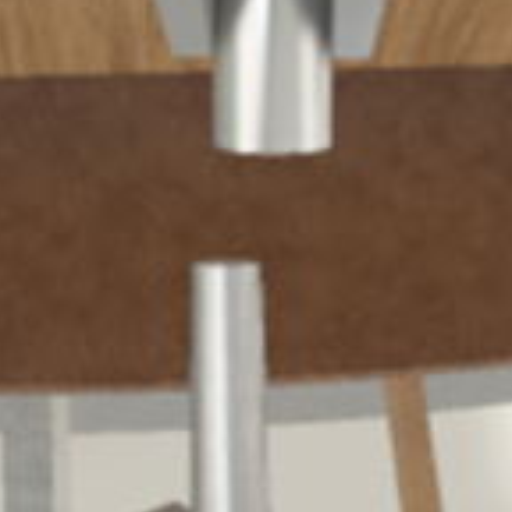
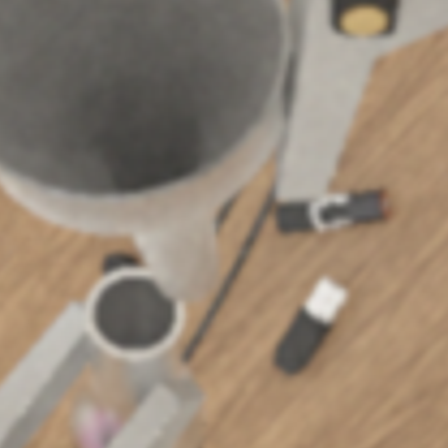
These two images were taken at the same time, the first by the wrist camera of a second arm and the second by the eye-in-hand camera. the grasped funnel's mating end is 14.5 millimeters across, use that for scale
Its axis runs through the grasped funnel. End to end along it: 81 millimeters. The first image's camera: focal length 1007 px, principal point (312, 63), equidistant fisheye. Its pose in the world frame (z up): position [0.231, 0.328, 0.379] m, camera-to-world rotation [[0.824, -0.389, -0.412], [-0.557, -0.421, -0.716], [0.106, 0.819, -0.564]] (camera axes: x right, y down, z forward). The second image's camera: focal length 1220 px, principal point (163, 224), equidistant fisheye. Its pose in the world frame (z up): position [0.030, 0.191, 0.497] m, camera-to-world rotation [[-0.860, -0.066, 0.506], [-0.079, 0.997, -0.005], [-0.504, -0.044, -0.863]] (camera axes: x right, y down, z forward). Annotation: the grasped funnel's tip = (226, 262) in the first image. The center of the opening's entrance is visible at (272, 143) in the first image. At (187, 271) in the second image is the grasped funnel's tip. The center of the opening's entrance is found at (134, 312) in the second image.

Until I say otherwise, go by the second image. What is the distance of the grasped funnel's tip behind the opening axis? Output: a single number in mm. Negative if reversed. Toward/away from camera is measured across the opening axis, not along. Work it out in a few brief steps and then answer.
The second image: leading end at (187, 271), opening at (134, 312)
The first image: leading end at (226, 262), opening at (272, 143)
Let g be the gap along the axis, d the offset away from the second image's camera, and s the offset to the right in the second image
s ≈ 9.7 mm
In the second image it looks 7.0 mm out along the axis: 0.4 g + 0.91 d - 0.05 s = 7.0
In the first image it looks 20.9 mm out along the axis: 0.99 g - 0.11 d - 0.11 s = 20.9
Solving: g = 22.0 mm, d = -1.5 mm
Answer: -1.5

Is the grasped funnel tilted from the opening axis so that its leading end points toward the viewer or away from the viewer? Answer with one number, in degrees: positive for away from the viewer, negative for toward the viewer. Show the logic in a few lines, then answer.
If it were straight, the grasped funnel would be seen about 26° from end-on
It's seen about 20° from end-on
Its tail end leans 26 - 20 = 6° toward the viewer, so its leading end points away from the viewer
Answer: 6

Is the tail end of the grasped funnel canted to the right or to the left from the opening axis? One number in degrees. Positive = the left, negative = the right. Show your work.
Leading end at (187, 271)
50 mm back along its center line: (150, 153)
If it were straight, that would be at (197, 117)
The difference has a component of 46.3 px to the left
At about 7.13 px/mm, that's 46.3 / 7.13 = 6.5 mm
Its tail end leans asin(6.5 / 50) = 7° that way, so its leading end points to the right
Answer: 7
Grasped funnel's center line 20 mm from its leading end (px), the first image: (227, 374)
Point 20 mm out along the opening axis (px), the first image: (271, 260)
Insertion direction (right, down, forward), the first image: [0.01, -1.00, -0.07]
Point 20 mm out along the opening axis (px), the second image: (133, 267)
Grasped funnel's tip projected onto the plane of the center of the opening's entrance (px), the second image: (184, 321)
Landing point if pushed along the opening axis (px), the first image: (225, 138)
